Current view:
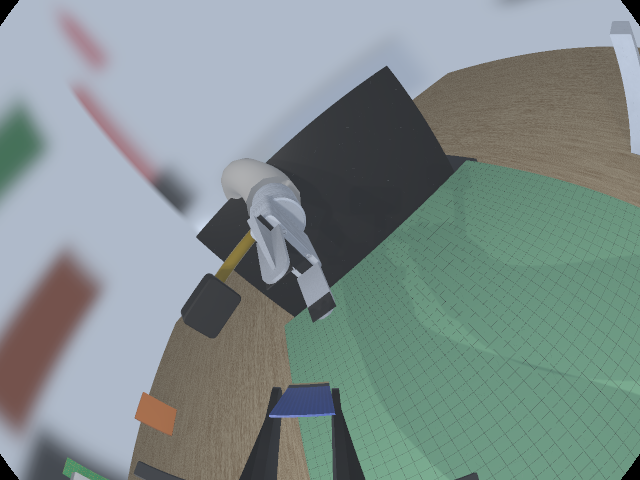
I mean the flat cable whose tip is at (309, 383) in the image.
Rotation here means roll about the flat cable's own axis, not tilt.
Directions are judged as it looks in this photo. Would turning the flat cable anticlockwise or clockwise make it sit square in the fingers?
clockwise
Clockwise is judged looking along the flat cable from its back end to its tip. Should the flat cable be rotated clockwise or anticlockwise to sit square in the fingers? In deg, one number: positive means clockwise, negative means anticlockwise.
4
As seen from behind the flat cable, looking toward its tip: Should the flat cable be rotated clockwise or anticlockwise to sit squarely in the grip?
clockwise
